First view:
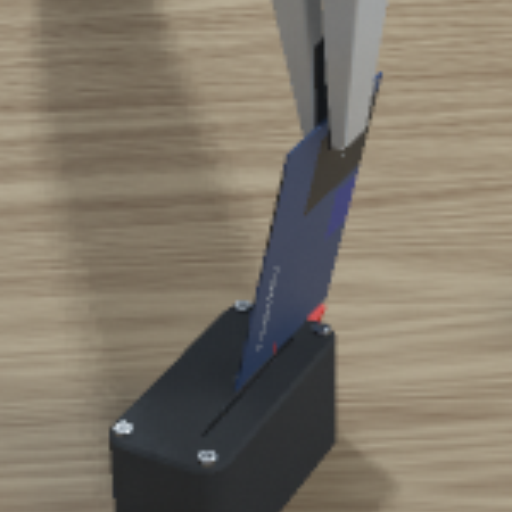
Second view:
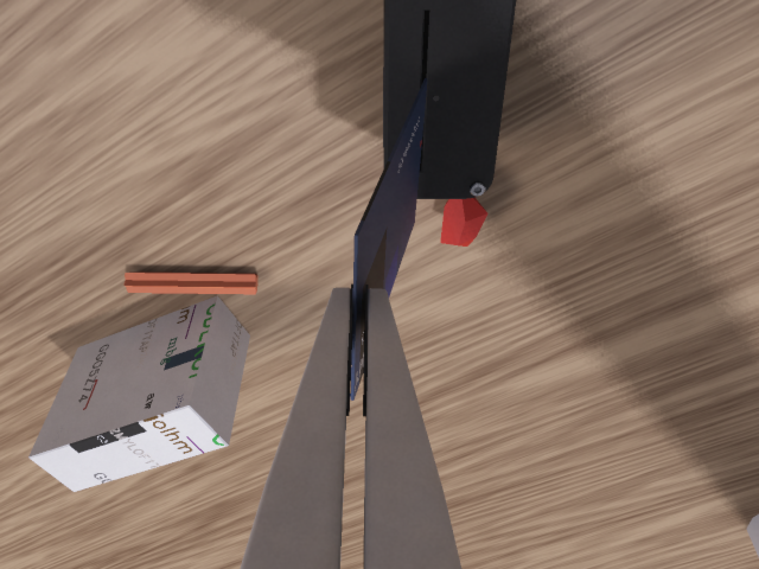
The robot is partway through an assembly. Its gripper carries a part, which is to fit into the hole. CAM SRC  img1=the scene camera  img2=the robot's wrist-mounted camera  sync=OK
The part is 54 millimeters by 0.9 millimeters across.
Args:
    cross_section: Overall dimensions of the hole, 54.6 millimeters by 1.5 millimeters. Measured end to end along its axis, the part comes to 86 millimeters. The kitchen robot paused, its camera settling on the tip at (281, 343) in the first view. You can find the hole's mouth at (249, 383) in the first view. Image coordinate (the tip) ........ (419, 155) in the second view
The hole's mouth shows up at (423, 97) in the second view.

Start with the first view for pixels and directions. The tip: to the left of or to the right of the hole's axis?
right
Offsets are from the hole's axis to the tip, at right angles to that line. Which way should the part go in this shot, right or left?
It should go left.
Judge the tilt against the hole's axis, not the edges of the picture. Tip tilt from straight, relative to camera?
8° away from the camera.
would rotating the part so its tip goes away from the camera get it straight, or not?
no
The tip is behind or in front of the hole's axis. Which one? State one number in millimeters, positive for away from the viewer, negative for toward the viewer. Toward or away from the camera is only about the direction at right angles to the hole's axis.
17.1
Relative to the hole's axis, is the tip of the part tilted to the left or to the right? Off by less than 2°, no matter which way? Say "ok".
left
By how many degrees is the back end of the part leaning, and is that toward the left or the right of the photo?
11°, toward the right.
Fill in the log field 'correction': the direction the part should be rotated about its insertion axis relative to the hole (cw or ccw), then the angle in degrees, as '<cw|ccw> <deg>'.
ccw 2
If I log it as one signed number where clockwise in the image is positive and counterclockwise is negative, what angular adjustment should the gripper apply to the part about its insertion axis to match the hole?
-2°
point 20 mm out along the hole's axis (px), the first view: (247, 325)
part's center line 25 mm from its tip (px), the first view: (296, 280)
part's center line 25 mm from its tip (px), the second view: (404, 194)
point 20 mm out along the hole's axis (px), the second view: (426, 128)
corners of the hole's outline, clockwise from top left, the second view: (424, 13), (429, 13), (422, 169), (417, 169)
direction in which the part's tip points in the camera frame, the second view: [0.23, -0.61, 0.76]
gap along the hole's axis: 2.0 mm
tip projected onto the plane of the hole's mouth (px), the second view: (419, 152)
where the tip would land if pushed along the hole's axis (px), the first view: (281, 349)
